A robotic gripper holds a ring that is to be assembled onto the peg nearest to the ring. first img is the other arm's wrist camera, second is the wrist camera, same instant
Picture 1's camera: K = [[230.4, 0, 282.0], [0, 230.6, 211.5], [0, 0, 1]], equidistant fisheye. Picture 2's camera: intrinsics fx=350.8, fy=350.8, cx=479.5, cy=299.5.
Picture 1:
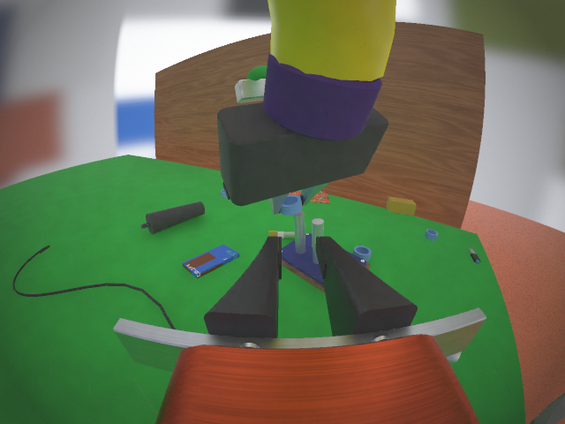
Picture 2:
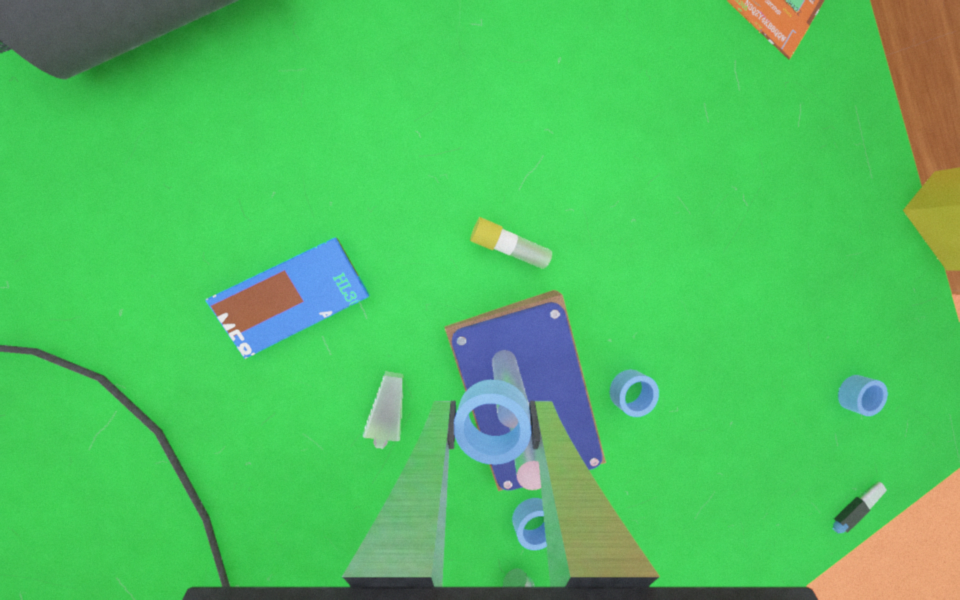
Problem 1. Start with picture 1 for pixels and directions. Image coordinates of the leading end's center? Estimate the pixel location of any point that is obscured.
(291, 209)

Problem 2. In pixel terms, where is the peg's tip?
(298, 213)

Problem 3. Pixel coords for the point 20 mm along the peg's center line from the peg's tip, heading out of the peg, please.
(297, 196)

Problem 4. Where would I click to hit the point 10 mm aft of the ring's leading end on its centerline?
(289, 201)

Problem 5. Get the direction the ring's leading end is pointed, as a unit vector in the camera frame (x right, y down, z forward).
[0.17, 0.84, 0.52]

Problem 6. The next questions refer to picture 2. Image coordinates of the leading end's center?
(494, 412)

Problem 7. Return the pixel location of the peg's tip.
(513, 412)

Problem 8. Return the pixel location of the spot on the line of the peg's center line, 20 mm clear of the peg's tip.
(520, 445)

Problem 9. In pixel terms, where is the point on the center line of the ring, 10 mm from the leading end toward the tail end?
(492, 428)

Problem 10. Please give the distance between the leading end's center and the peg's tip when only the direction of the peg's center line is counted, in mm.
5.6 mm

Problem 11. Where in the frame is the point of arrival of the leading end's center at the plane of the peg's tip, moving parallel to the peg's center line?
(493, 404)

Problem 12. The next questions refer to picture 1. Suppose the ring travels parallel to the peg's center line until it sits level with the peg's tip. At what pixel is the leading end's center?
(291, 213)

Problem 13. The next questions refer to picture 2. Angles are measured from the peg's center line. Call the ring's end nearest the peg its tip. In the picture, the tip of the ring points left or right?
right

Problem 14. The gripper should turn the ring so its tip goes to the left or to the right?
So the tip goes to the left.

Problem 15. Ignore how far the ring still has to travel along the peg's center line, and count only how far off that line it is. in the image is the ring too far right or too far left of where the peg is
too far left

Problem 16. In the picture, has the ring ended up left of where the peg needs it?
Yes

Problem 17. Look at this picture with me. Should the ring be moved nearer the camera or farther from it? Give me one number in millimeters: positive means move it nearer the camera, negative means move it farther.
-4.1 mm

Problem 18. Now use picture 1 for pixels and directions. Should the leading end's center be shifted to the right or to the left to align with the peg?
right
